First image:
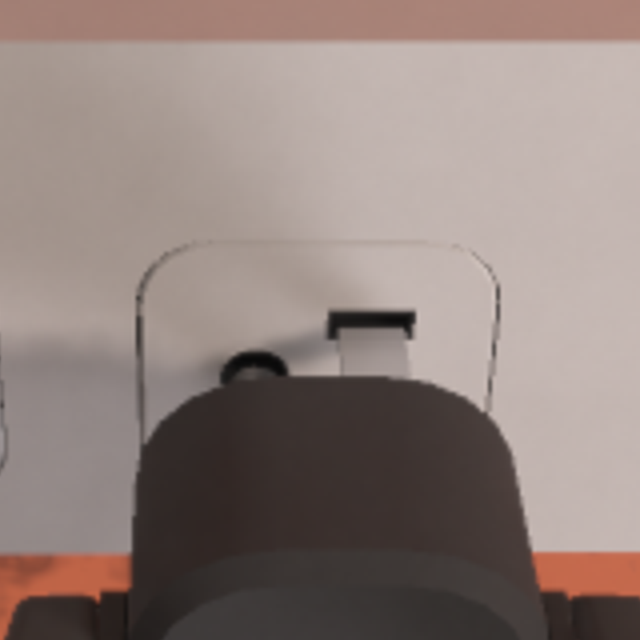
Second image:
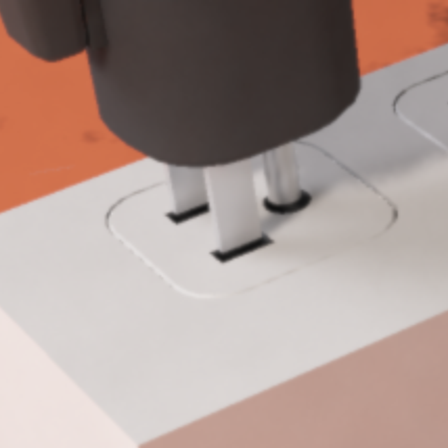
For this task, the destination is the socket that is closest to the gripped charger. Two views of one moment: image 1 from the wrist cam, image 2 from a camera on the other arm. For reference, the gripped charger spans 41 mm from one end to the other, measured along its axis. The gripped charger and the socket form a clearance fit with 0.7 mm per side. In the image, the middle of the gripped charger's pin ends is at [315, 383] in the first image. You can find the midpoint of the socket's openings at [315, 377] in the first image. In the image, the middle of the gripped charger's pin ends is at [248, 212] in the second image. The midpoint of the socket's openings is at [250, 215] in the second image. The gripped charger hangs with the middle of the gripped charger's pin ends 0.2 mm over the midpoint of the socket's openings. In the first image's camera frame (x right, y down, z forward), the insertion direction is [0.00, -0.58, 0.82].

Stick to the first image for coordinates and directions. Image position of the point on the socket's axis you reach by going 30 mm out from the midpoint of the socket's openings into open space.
[331, 598]
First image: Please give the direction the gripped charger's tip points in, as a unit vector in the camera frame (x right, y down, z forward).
[0.00, -0.58, 0.82]
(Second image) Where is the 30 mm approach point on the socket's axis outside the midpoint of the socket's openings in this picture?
[218, 8]
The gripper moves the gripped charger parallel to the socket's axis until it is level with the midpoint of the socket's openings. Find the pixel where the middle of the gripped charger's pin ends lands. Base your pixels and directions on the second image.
[248, 213]
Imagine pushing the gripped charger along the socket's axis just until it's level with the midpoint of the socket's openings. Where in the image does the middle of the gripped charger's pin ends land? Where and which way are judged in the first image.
[315, 382]
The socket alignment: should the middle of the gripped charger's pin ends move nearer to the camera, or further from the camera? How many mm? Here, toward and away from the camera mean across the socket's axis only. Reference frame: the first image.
0.5 mm nearer
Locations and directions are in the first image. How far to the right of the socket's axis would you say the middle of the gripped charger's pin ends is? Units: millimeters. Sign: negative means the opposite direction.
0.0
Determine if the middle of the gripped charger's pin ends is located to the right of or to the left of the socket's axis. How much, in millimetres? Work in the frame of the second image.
0.2 mm left
